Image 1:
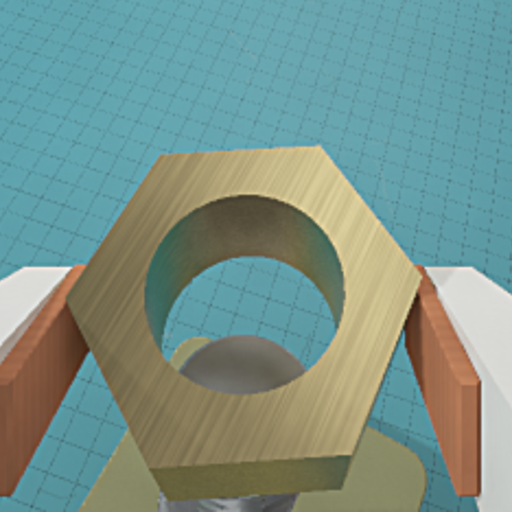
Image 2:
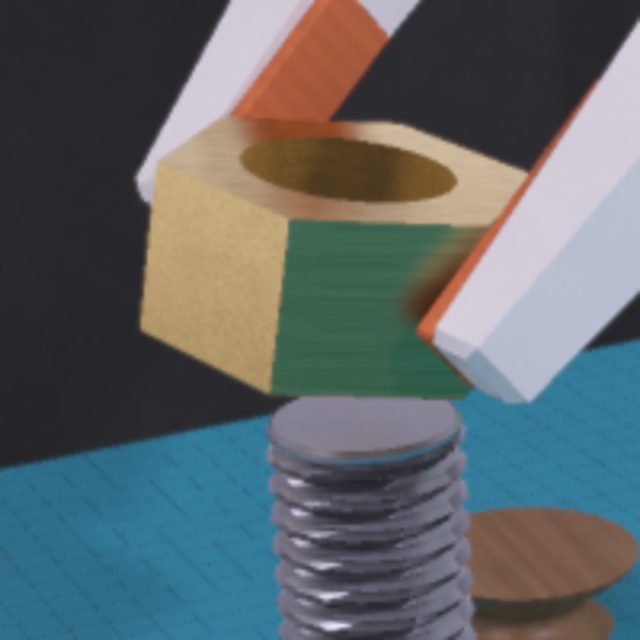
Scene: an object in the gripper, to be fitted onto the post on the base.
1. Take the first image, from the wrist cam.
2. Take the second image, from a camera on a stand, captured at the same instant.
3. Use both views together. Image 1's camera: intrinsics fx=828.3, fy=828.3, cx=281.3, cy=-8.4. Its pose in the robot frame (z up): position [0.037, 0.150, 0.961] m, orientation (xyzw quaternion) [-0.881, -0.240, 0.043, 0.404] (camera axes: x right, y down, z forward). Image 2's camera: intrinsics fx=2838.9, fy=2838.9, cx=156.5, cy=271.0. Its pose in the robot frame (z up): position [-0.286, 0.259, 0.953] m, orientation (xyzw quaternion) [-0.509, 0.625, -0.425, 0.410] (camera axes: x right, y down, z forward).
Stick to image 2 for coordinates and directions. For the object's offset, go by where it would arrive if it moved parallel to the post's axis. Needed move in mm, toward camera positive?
-3 mm

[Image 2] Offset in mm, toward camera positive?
3 mm

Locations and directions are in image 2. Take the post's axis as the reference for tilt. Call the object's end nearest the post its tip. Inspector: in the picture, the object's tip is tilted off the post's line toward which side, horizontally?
Left

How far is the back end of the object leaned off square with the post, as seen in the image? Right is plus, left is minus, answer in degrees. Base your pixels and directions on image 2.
10°

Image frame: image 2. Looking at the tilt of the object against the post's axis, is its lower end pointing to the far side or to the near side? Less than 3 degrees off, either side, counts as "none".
none
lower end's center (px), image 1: [249, 340]
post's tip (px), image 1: [244, 408]
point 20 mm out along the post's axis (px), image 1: [257, 348]
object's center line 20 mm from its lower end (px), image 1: [245, 288]
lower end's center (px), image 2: [328, 336]
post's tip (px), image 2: [363, 417]
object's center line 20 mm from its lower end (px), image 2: [347, 172]
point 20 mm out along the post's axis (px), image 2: [354, 256]
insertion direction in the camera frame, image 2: [0.08, 0.95, 0.30]
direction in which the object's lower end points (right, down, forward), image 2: [-0.09, 0.94, 0.32]
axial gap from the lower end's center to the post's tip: 12 mm
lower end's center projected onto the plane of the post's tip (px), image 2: [334, 429]
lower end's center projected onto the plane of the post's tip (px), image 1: [242, 375]

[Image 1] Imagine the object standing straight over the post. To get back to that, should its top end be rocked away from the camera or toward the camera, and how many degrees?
Away from the camera, 8 degrees.

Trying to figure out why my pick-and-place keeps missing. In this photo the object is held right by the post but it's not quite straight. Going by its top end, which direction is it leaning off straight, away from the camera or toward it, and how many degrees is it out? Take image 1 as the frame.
Toward the camera, 8°

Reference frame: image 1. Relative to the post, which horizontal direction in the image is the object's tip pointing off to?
Right

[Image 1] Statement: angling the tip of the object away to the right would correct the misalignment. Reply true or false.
false
